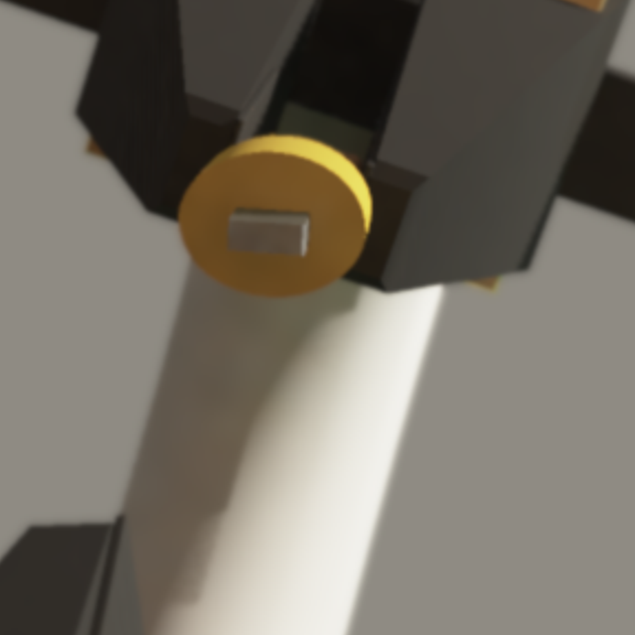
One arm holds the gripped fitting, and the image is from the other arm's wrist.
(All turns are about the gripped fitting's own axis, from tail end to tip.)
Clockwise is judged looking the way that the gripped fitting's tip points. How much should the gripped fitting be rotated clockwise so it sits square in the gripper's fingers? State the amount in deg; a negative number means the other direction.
-15

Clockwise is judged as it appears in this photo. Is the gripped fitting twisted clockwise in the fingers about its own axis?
no

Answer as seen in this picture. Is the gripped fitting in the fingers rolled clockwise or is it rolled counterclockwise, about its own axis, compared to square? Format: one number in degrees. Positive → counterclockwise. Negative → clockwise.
+15
